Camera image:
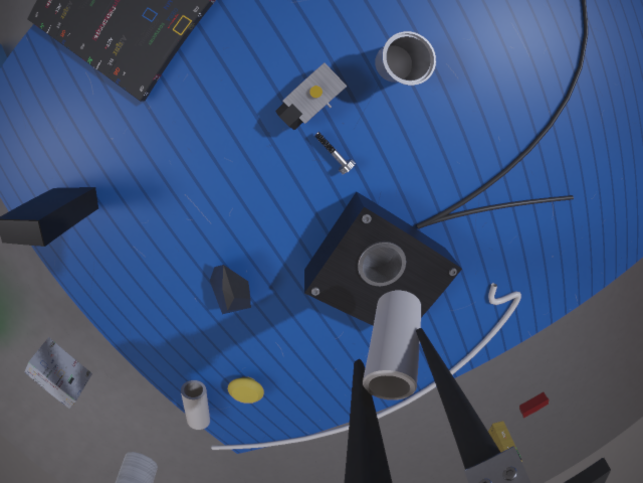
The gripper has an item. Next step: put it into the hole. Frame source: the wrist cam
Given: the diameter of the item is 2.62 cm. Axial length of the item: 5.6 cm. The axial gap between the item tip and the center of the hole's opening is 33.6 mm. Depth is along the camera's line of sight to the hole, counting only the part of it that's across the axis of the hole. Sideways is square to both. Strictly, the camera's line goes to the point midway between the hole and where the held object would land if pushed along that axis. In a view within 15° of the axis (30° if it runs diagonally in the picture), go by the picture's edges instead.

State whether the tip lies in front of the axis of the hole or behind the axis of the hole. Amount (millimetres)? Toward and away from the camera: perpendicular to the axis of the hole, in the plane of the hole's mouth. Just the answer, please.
11 mm behind
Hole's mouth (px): (382,265)
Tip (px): (399,307)
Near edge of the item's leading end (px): (392,290)
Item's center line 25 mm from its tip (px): (395,339)
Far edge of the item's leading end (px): (405,321)
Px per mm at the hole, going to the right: 1.5
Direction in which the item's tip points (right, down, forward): [0.26, -0.55, 0.79]
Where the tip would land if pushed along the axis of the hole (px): (387,278)
